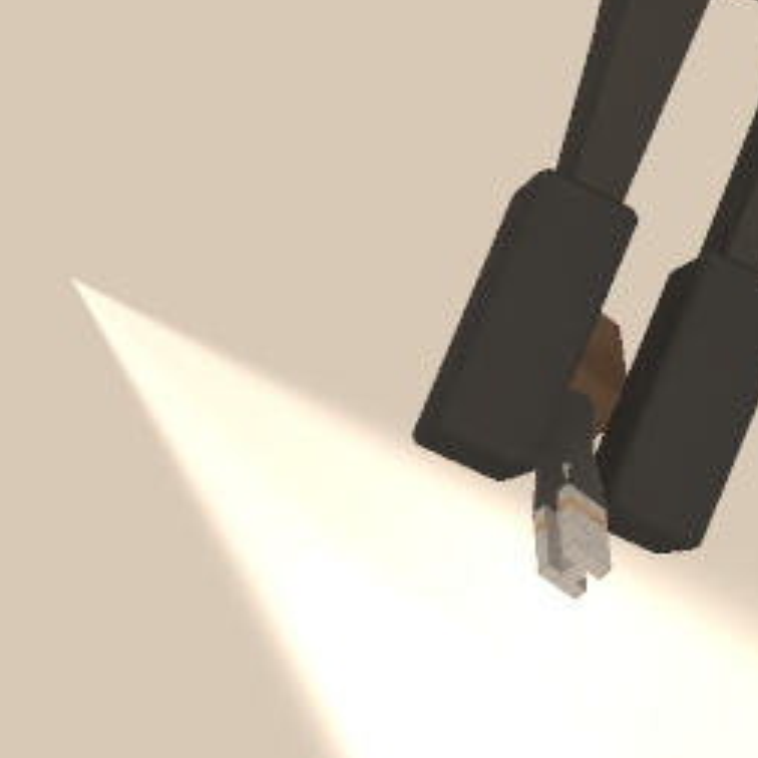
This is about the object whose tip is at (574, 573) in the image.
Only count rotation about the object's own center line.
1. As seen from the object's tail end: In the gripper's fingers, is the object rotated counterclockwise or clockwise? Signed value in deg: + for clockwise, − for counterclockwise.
-15.0
